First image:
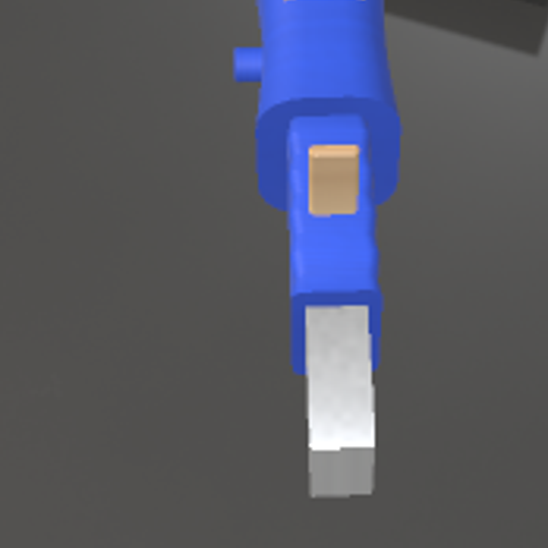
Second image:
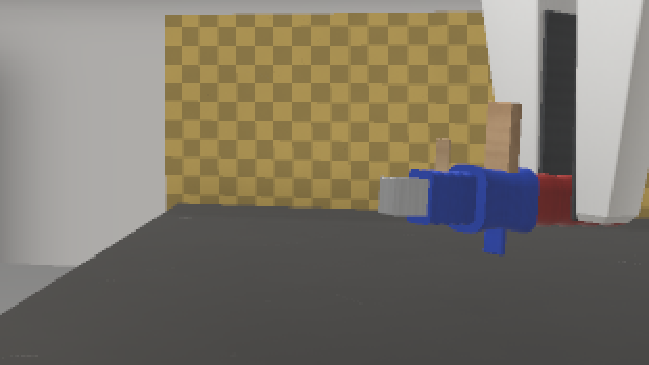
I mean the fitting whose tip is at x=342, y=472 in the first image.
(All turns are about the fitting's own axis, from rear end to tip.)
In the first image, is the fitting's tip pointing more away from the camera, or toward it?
Toward
